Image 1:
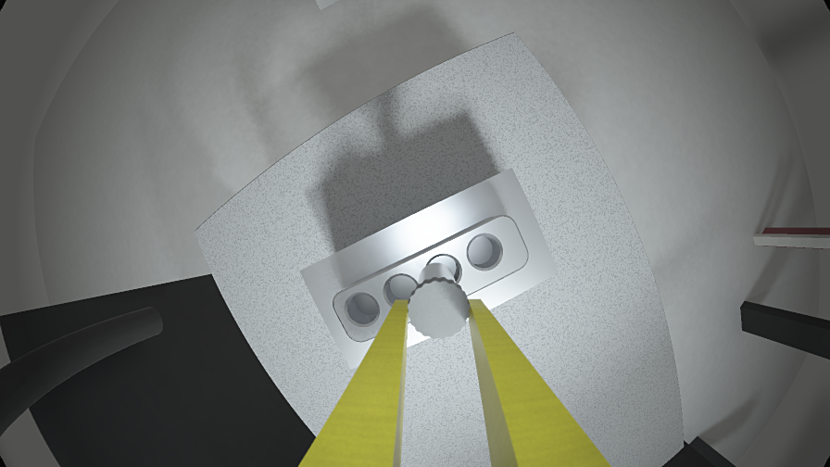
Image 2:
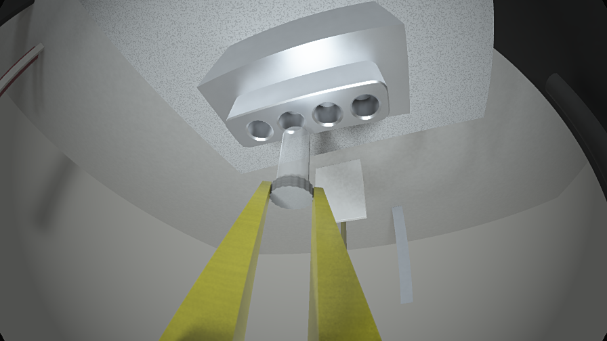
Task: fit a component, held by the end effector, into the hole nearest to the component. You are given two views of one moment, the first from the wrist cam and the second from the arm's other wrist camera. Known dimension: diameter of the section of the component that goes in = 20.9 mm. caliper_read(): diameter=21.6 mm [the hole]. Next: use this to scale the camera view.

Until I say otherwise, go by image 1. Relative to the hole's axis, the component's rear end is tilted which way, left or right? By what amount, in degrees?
1 degree left
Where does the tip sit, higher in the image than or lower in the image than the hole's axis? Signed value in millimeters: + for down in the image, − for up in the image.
1.8
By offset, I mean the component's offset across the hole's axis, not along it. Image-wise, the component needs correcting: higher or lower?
Higher
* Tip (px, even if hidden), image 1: (436,279)
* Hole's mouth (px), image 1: (443,272)
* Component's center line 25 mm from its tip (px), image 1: (437,290)
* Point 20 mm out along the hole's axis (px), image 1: (445,277)
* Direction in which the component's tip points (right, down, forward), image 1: [0.05, -0.08, 1.00]
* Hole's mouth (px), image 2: (291,122)
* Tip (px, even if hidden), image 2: (296,136)
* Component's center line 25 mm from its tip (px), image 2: (294,160)
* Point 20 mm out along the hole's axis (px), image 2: (289,140)
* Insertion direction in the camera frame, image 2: [0.05, -0.81, 0.58]
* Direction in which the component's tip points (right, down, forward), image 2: [0.04, -0.77, 0.64]
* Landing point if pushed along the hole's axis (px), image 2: (298,121)
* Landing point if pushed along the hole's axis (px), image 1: (435,275)
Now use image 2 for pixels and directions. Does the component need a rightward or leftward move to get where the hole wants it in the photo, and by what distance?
Leftward, 5.1 mm
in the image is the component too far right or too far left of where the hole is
too far right
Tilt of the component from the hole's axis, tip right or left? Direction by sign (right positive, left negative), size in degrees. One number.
-1
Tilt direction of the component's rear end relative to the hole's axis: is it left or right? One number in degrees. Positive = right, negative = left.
1
